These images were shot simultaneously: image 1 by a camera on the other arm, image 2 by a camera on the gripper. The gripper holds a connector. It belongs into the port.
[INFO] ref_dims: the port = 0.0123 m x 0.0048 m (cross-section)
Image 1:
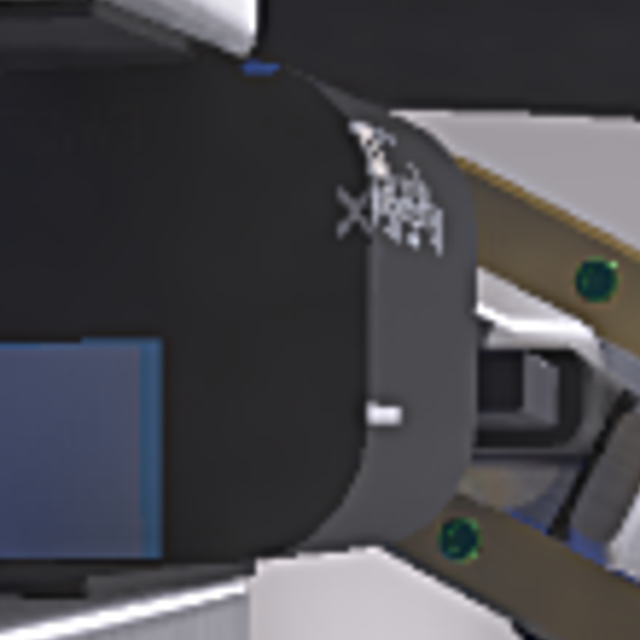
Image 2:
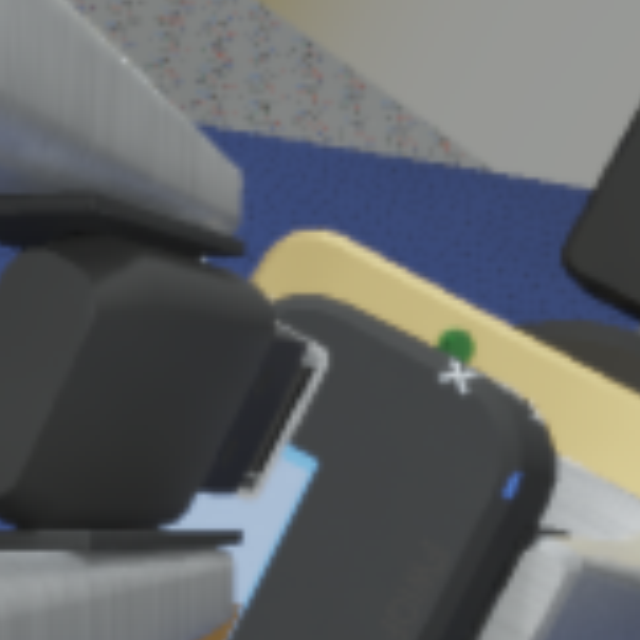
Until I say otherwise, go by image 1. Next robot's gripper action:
Tilt the connector's tail end 4.3° up in the image and 3.1° toward the camera, pivoting on its tip. Move the connector 5.2 mm down in the image and 1.3 mm away from the camera. Then push it straight in.

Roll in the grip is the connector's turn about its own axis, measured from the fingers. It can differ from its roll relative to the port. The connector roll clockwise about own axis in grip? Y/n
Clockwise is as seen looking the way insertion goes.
yes

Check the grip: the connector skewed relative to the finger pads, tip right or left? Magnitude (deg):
0.0°
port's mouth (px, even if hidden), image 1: (315,454)
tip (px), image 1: (443,381)
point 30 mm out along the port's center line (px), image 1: (449,454)
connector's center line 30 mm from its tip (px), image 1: (526,418)
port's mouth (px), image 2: (261,411)
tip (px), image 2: (247,405)
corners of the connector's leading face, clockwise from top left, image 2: (259,314), (312,343), (236,496), (184,467)
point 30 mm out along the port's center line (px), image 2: (150,384)
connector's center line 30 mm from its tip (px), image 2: (71,381)
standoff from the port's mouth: 23.5 mm
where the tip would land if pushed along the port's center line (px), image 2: (324,424)
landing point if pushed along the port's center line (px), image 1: (338,371)

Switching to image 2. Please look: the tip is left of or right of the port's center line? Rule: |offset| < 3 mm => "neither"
right

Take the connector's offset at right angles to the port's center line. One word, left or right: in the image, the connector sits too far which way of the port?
right
